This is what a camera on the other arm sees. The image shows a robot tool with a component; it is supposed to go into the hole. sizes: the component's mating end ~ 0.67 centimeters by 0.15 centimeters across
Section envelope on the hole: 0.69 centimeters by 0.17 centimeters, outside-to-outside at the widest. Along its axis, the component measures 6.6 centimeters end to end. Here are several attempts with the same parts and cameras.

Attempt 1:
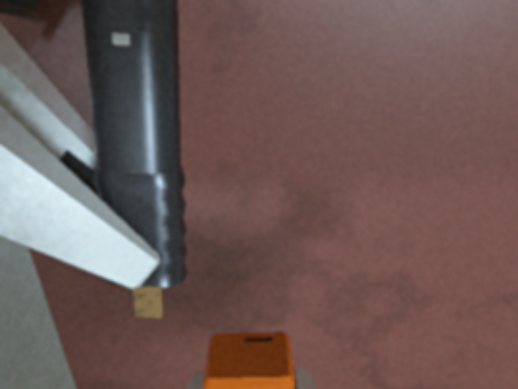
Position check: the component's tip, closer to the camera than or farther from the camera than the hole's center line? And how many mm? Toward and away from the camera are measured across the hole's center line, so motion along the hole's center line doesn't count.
farther, 7.7 mm
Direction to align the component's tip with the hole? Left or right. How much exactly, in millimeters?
right, 25.0 mm
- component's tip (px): [148, 316]
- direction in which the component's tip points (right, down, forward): [-0.05, 0.89, 0.44]

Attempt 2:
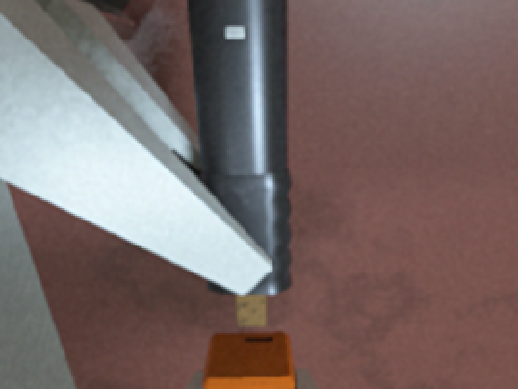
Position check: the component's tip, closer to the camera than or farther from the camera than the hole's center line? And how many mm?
closer, 1.4 mm
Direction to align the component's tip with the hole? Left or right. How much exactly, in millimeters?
right, 1.6 mm
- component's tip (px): [251, 325]
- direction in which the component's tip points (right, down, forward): [0.04, 0.90, 0.44]

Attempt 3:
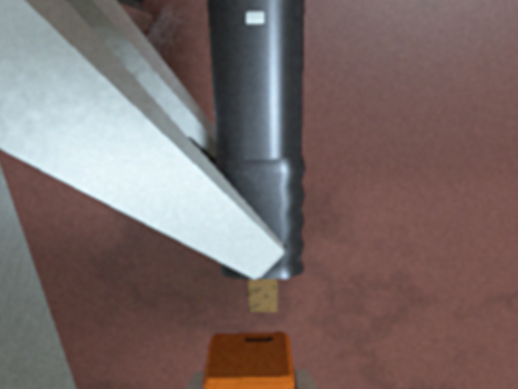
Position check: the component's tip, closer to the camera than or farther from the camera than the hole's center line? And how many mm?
farther, 1.3 mm
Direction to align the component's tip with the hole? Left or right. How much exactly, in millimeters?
left, 1.2 mm
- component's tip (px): [263, 310]
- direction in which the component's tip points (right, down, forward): [0.03, 0.90, 0.44]

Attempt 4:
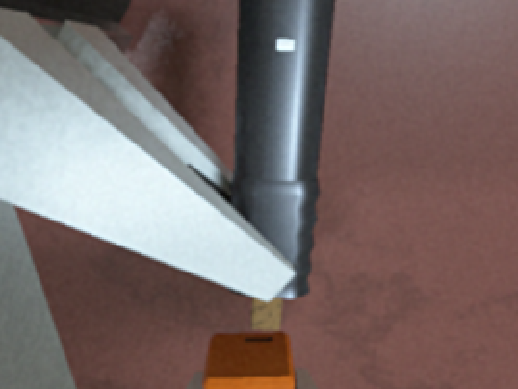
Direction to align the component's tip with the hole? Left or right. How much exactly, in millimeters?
left, 1.6 mm
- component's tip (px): [265, 328]
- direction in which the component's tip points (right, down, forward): [-0.05, 0.91, 0.41]

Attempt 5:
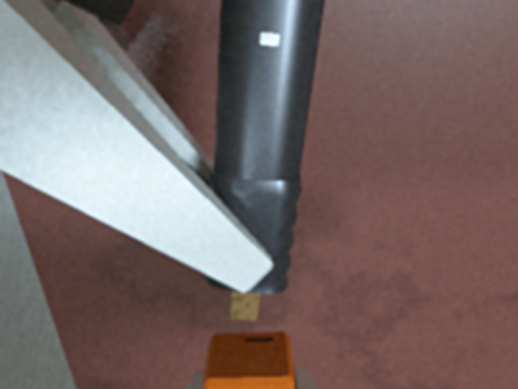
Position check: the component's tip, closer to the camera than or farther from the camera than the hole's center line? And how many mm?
farther, 2.0 mm
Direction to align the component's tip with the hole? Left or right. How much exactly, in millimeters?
right, 3.5 mm
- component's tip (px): [242, 317]
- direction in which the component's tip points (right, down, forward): [-0.09, 0.85, 0.52]

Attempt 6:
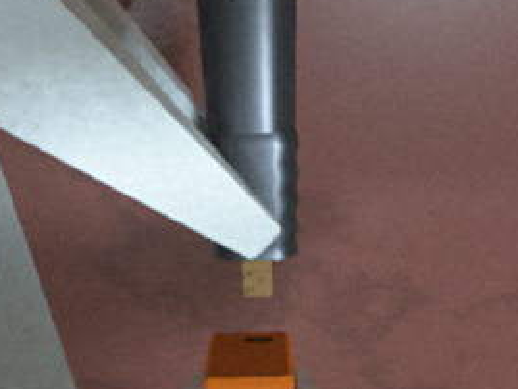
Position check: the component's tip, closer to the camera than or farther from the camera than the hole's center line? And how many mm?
0.0 mm
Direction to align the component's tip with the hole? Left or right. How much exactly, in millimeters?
0.0 mm
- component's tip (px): [257, 295]
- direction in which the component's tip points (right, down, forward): [0.04, 0.90, 0.44]

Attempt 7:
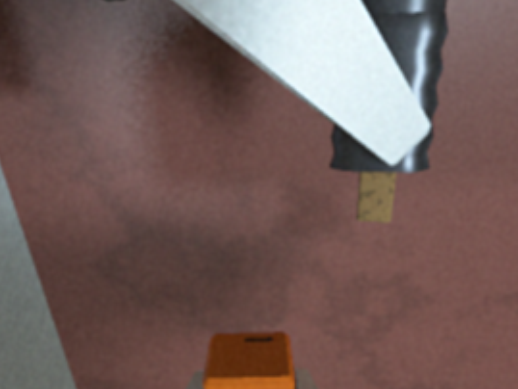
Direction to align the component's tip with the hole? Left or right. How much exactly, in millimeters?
left, 23.8 mm
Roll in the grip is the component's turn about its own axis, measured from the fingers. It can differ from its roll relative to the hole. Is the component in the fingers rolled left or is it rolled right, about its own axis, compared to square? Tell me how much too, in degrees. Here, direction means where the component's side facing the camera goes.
left, 14.4°
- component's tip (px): [373, 220]
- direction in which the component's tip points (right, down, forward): [0.04, 0.89, 0.46]

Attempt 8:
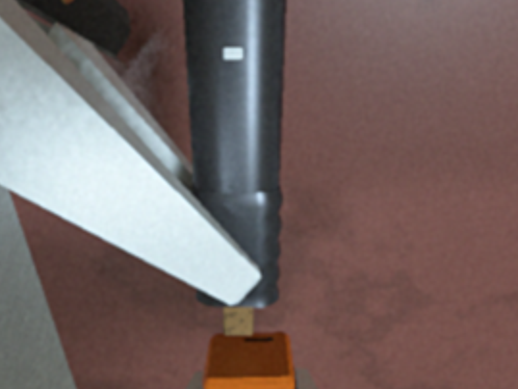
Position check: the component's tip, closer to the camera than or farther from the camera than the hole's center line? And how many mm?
closer, 0.6 mm
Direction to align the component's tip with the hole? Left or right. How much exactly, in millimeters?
right, 4.7 mm
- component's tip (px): [238, 333]
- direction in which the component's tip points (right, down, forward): [-0.01, 0.87, 0.49]
